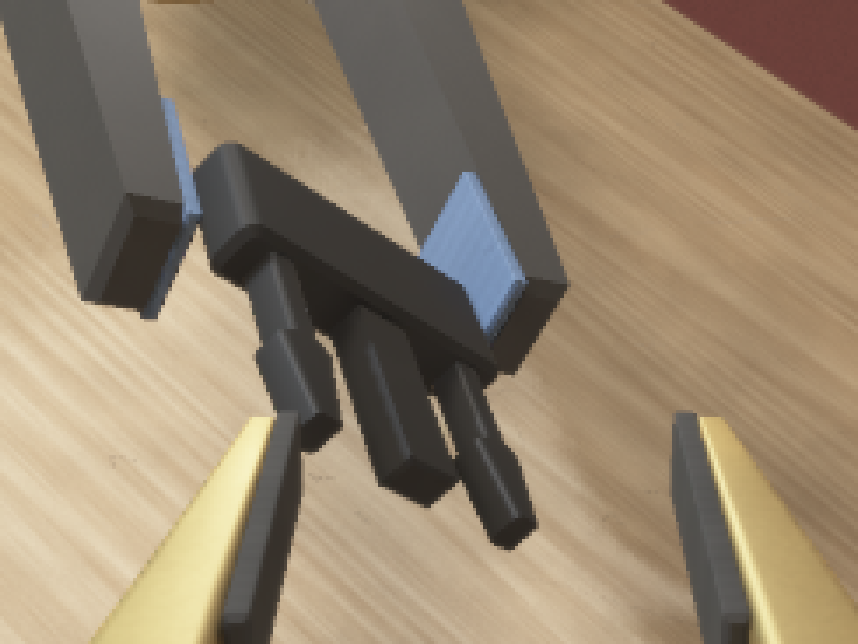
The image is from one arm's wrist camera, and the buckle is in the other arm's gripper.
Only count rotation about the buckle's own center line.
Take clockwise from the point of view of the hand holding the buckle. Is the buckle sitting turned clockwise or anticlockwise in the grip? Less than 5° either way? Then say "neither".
Anticlockwise
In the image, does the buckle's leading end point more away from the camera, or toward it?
Toward
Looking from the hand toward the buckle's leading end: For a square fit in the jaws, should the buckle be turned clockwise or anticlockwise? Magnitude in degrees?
Clockwise, 20°
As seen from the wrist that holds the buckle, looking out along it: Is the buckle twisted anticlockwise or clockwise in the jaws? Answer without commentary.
Anticlockwise
